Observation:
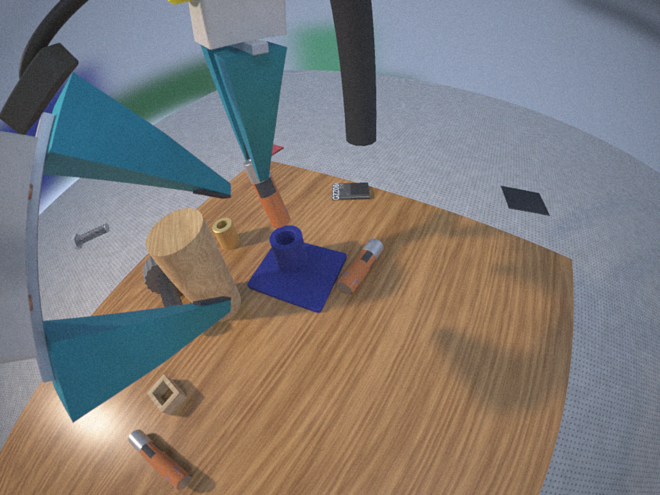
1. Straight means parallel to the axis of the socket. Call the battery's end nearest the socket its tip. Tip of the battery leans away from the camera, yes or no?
No

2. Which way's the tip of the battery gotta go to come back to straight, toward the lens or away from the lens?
Away

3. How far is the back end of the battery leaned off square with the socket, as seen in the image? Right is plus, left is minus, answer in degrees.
-9°

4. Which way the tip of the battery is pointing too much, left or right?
It points too much to the right.

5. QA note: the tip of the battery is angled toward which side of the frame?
Right
